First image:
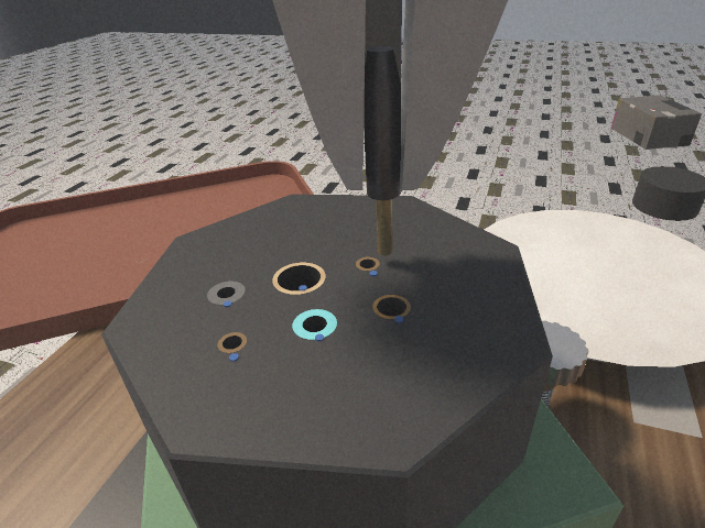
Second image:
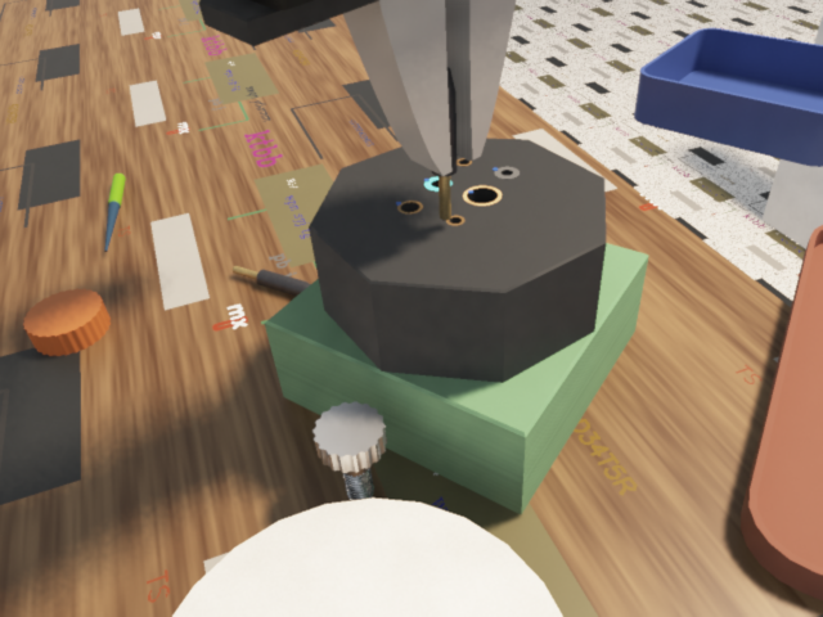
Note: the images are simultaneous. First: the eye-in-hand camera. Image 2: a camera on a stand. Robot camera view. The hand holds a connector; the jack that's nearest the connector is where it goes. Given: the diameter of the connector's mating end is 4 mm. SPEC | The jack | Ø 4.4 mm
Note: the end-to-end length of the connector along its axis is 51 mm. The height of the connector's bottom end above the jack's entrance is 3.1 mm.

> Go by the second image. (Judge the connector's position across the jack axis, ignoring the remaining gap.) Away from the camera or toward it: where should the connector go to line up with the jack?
Away from it
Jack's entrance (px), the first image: [367, 263]
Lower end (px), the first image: [385, 253]
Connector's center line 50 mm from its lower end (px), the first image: [380, 53]
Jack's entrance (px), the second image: [455, 220]
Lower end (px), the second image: [445, 218]
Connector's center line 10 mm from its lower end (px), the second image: [444, 192]
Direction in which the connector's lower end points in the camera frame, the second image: [0.06, 0.78, 0.63]
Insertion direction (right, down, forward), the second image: [0.07, 0.77, 0.63]
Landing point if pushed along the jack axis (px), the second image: [445, 226]
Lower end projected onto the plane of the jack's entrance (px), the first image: [385, 262]
